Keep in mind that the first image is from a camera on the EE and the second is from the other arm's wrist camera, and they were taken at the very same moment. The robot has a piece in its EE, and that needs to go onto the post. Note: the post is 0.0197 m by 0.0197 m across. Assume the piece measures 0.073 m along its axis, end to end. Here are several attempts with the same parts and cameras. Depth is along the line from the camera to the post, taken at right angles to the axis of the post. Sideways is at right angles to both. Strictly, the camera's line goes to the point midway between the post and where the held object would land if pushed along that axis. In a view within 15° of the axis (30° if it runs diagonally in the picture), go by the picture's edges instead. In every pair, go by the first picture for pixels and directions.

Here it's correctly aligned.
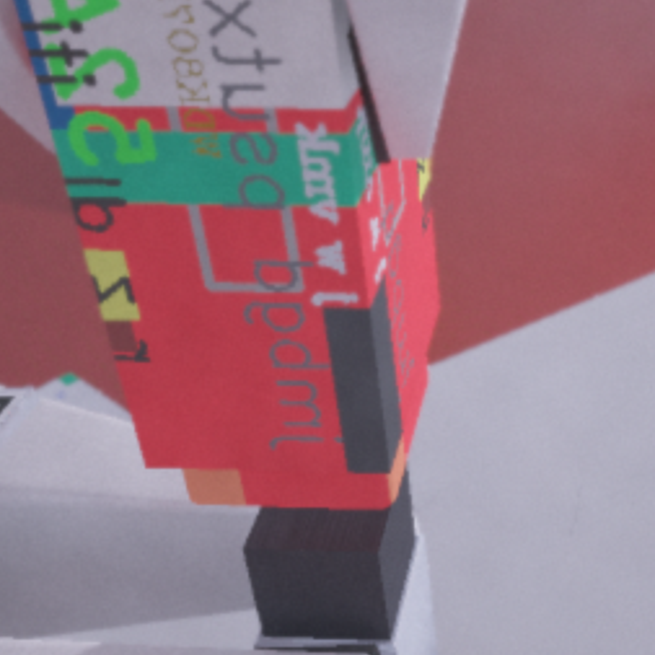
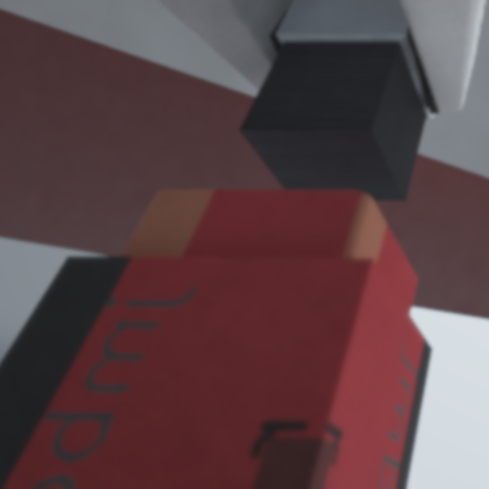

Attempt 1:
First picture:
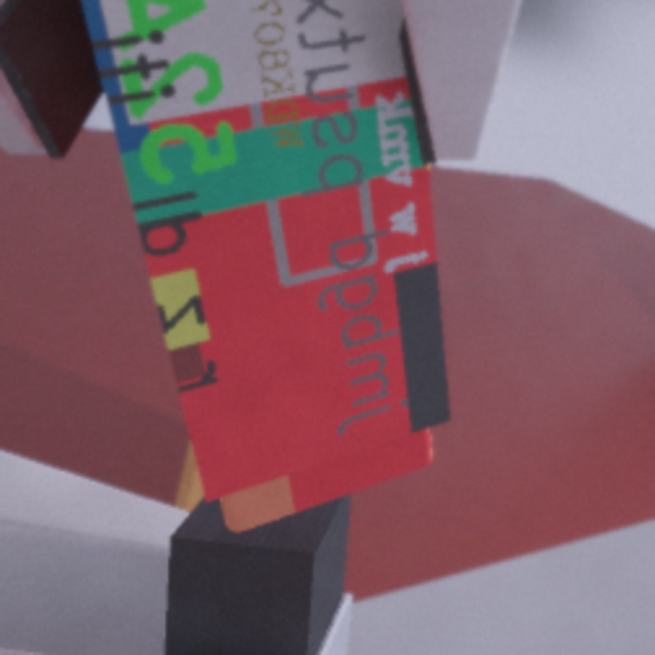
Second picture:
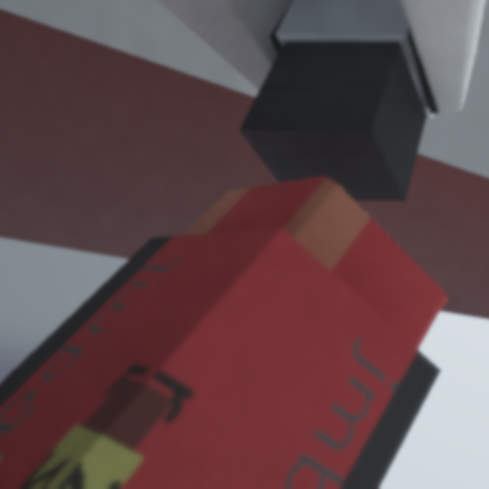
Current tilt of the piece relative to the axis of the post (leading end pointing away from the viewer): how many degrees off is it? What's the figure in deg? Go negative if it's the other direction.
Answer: 16
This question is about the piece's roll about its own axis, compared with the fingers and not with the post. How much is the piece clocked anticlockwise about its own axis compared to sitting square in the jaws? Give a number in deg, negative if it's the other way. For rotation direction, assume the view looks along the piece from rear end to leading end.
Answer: 29
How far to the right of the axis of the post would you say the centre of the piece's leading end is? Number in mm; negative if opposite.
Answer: 6
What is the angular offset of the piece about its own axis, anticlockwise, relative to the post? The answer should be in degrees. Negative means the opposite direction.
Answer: 29

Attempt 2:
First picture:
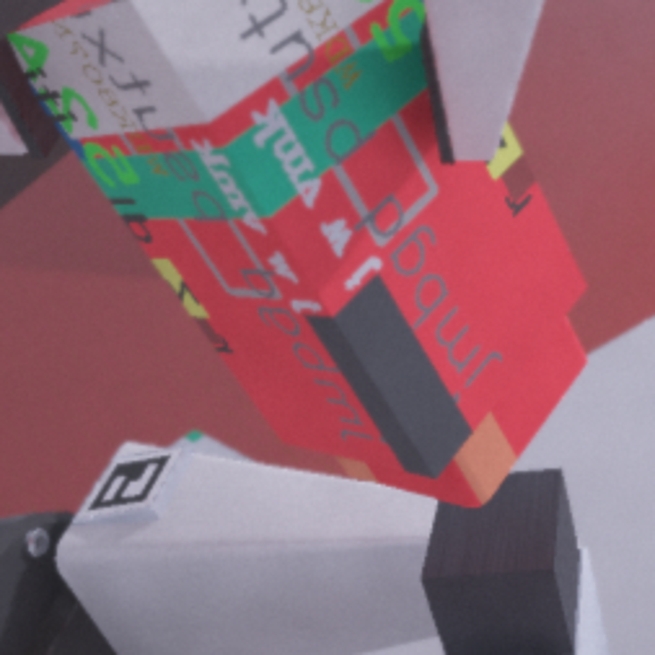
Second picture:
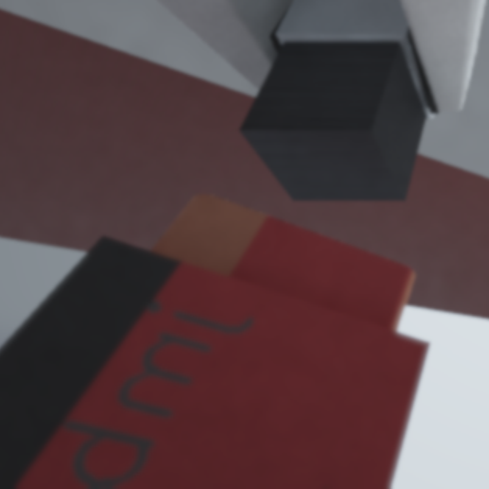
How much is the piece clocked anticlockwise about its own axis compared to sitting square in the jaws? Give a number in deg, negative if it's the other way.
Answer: -31
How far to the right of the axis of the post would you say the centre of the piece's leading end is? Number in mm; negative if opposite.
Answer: 0
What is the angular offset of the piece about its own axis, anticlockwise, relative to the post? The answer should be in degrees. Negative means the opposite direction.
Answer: -31

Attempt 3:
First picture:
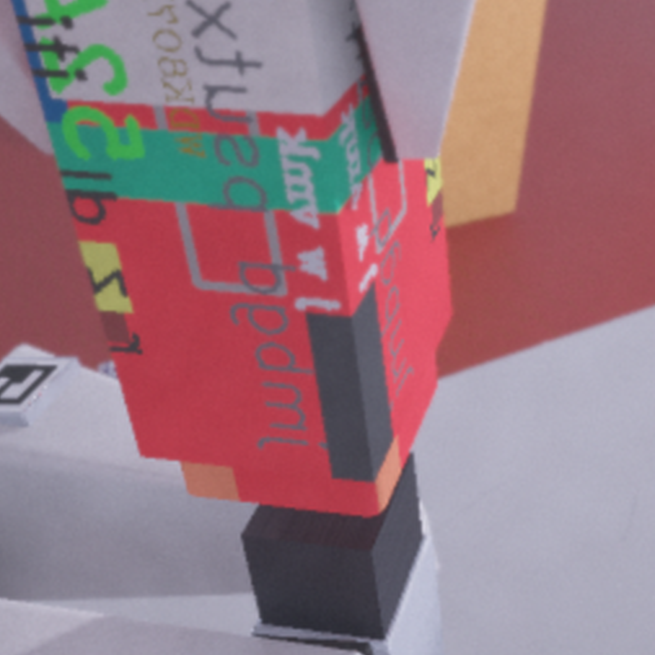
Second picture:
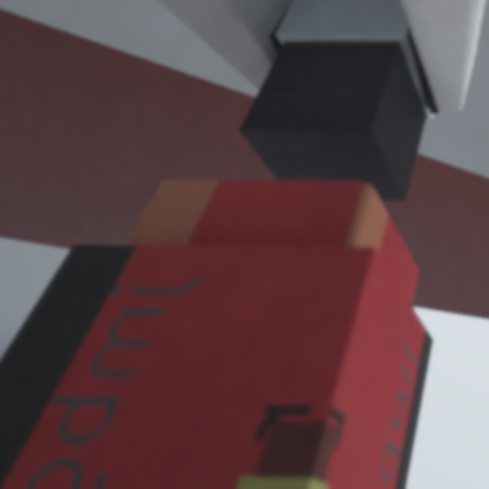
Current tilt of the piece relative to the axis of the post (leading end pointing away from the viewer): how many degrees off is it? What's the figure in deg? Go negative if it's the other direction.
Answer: 0
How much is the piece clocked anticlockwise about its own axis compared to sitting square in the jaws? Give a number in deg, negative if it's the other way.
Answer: -6
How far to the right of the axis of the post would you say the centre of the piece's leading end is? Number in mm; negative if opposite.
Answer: 0
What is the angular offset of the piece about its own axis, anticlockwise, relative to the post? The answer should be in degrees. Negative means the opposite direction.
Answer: 0

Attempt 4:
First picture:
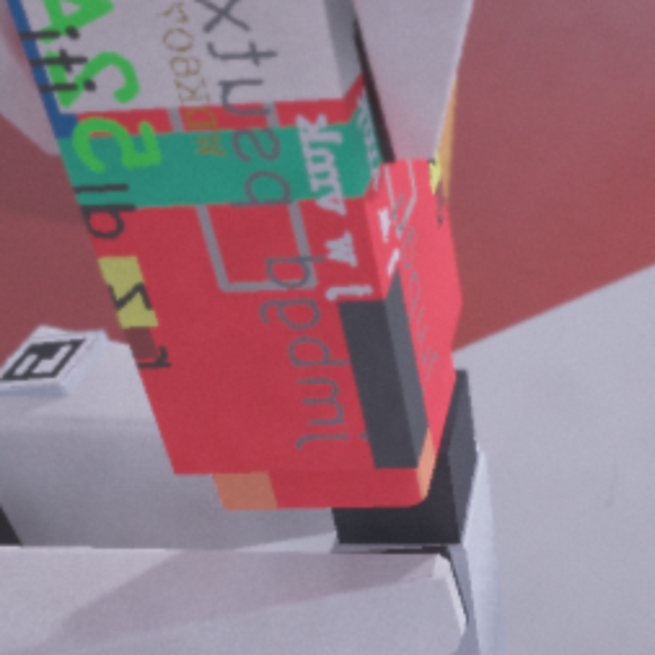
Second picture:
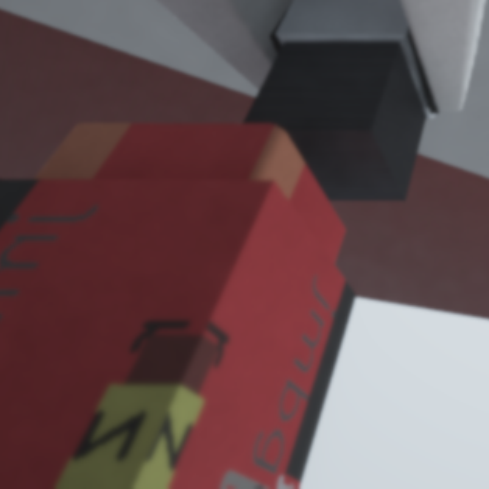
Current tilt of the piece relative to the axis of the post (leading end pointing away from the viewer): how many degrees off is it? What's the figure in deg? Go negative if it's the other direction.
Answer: -1
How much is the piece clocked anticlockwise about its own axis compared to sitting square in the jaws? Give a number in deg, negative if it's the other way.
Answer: 0
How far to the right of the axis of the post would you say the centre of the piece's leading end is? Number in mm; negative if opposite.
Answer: -8
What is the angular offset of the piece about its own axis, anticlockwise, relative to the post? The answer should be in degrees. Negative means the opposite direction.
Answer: 0
